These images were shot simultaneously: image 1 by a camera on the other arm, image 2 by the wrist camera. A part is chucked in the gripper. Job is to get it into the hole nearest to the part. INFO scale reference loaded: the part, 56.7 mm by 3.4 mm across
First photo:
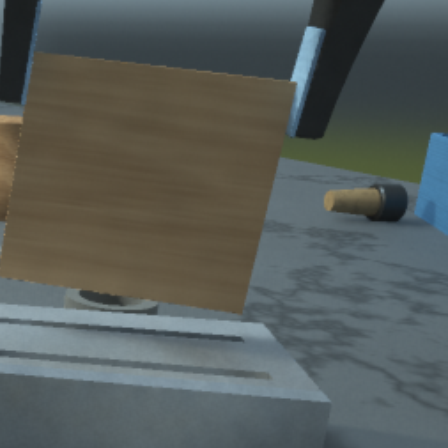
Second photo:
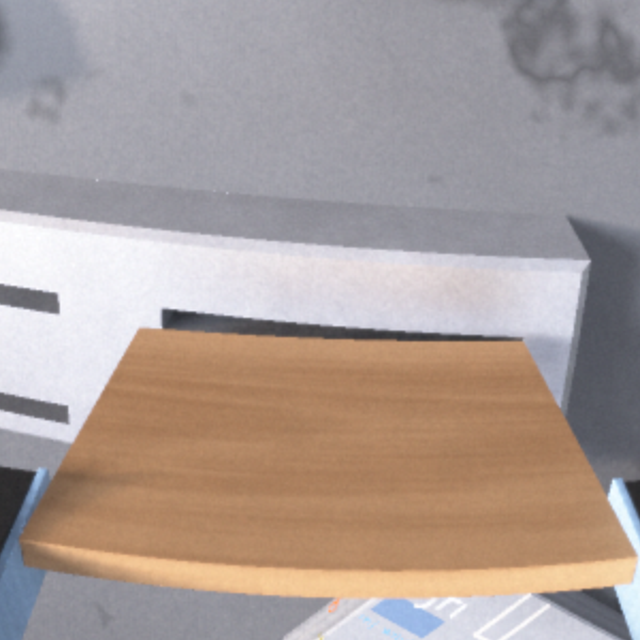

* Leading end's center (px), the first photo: x=116, y=293
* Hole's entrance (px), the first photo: x=115, y=329
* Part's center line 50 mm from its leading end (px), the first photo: x=158, y=78
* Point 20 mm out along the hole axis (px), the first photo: x=124, y=247
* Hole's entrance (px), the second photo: x=339, y=337
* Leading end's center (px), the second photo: x=331, y=348
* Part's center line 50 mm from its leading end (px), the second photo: x=329, y=567
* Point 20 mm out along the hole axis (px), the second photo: x=326, y=402
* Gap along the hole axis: 8 mm
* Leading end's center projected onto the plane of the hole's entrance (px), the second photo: x=336, y=325
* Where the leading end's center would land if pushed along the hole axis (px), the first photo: x=112, y=326

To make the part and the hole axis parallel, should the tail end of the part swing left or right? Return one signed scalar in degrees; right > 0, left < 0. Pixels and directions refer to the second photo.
-5

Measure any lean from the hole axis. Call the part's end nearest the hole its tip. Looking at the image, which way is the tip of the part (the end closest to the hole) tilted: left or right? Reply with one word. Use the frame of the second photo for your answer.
left

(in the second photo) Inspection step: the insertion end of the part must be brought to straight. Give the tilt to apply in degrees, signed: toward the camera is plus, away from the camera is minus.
4°

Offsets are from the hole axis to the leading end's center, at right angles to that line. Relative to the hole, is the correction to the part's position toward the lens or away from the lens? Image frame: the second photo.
Away from the lens

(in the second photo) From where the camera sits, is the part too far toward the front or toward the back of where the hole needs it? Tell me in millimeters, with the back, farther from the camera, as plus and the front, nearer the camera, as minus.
-2 mm

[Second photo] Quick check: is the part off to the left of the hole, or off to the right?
It's off to the left.

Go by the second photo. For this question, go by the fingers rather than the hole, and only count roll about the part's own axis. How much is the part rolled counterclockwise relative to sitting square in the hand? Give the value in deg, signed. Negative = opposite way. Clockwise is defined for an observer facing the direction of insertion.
-1

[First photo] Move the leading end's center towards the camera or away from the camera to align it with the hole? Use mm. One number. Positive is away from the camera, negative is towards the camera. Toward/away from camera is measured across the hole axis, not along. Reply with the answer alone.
-2

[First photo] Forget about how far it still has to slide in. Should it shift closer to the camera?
Yes
